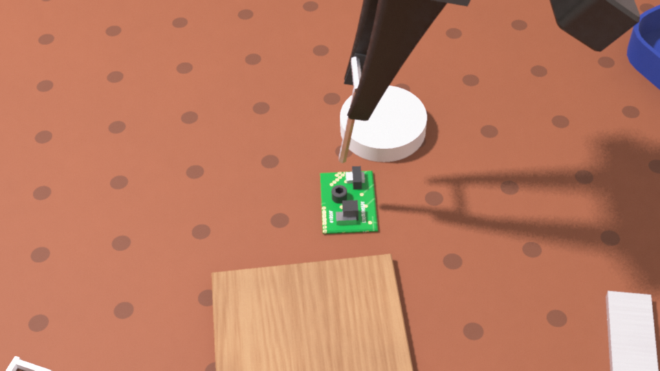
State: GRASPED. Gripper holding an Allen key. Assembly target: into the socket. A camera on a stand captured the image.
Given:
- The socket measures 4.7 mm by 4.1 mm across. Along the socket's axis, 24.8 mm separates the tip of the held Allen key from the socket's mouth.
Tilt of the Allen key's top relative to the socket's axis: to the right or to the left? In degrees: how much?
right, 8.8°

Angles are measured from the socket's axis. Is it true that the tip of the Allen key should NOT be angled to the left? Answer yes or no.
yes

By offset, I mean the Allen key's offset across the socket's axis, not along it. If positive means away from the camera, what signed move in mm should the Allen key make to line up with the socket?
+1.1 mm

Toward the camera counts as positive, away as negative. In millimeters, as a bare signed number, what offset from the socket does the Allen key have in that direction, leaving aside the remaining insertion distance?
1.1

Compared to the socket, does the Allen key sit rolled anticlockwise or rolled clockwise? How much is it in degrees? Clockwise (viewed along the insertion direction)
Unclear from this view: somewhere between 7.0° clockwise and 31.0° anticlockwise. I'd look again from closer, or from another side.

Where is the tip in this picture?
(342, 160)

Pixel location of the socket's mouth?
(339, 190)

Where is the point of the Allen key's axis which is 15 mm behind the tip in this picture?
(346, 140)

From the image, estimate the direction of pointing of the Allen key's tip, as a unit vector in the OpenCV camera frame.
[-0.13, 0.63, 0.76]

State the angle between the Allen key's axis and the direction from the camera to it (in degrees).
41.8°

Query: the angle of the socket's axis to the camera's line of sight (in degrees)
39.0°

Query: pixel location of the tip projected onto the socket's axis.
(338, 158)

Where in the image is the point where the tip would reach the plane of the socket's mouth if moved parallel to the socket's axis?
(342, 192)
